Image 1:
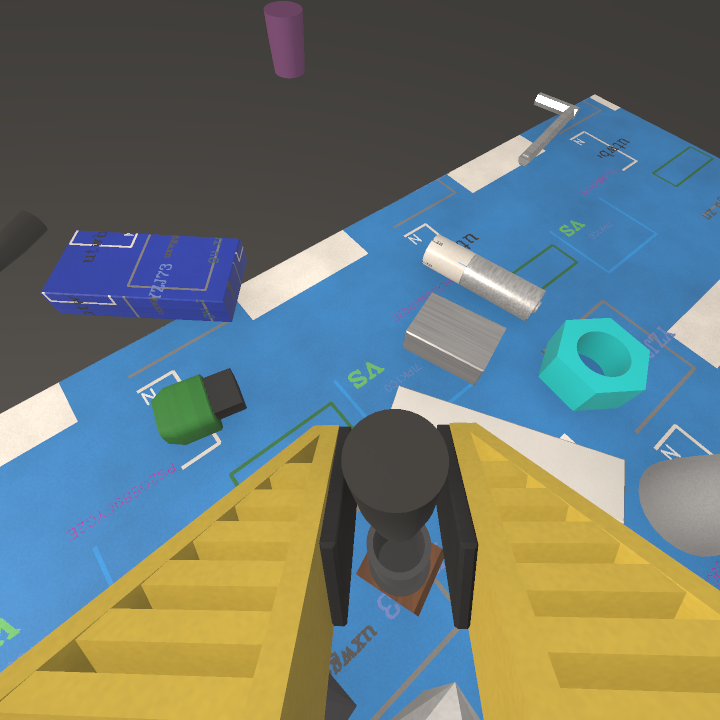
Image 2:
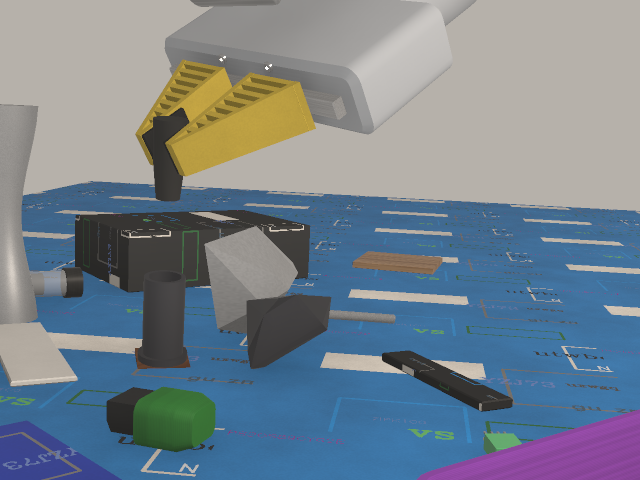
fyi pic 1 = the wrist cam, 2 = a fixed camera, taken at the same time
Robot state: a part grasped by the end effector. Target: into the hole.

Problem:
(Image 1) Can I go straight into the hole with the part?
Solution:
Yes. It's lined up and straight, so slide it straight in.
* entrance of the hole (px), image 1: (398,543)
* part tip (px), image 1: (397,515)
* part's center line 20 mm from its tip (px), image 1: (396,489)
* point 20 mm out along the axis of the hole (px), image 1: (398,530)
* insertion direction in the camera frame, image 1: [0.09, 0.55, 0.83]
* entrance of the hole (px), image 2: (165,276)
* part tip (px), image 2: (167,198)
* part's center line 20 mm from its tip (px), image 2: (169,155)
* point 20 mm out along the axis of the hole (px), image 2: (166,235)
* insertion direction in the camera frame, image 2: [-0.08, 0.96, 0.27]
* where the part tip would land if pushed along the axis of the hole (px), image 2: (165,276)
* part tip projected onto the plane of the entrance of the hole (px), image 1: (398,543)
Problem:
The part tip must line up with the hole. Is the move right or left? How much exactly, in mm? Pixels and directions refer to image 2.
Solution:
0.1 mm left
